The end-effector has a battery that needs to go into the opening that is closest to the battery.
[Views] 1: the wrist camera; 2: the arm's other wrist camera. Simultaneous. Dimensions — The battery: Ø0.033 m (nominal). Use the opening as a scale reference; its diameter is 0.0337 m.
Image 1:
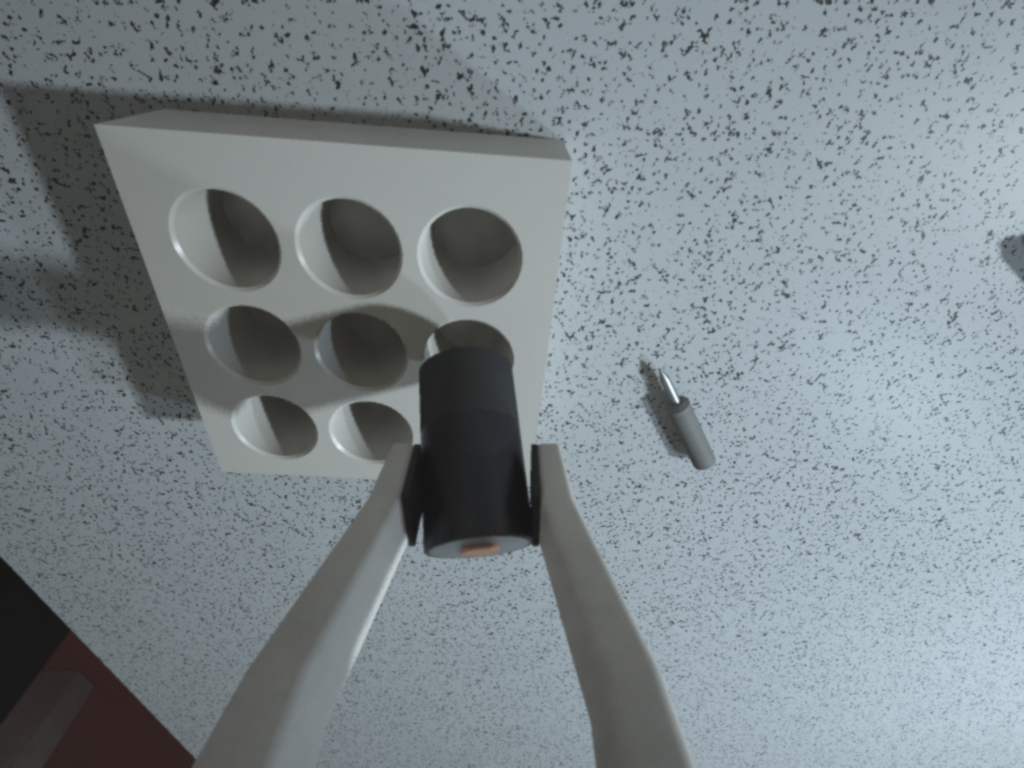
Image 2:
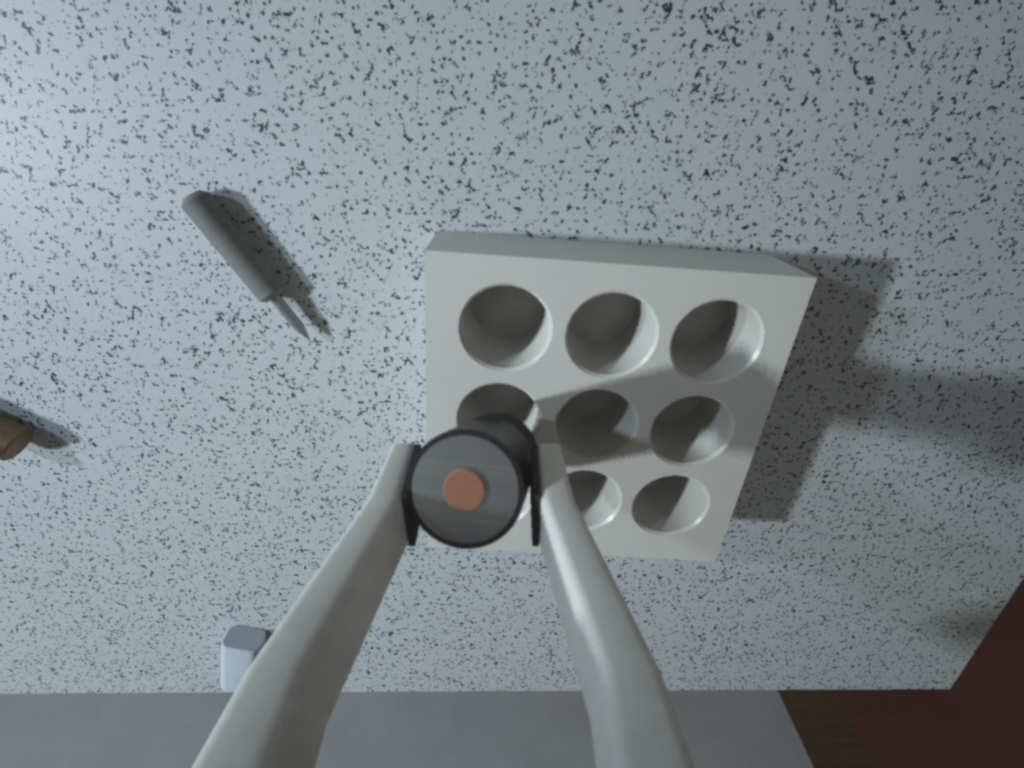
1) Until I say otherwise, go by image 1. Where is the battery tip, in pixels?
(465,371)
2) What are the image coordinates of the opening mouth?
(467,359)
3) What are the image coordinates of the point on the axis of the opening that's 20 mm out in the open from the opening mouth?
(463,389)
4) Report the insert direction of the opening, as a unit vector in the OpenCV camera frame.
[0.00, -0.57, 0.82]
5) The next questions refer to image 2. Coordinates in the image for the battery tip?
(496,454)
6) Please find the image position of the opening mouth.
(499,420)
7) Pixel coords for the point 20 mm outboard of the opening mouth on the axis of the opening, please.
(498,448)
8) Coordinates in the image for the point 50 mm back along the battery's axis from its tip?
(472,481)
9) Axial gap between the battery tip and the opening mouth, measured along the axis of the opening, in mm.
16.3 mm
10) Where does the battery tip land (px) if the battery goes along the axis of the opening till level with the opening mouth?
(497,431)
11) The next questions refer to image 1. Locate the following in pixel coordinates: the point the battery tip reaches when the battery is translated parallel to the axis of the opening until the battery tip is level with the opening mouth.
(469,347)
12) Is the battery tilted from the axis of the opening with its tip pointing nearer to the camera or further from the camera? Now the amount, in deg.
nearer, 25°
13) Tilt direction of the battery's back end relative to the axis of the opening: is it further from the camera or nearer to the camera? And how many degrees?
further, 25°
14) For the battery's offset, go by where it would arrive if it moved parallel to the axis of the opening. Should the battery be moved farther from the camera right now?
Yes
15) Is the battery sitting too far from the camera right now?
No
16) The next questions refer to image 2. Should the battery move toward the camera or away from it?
toward
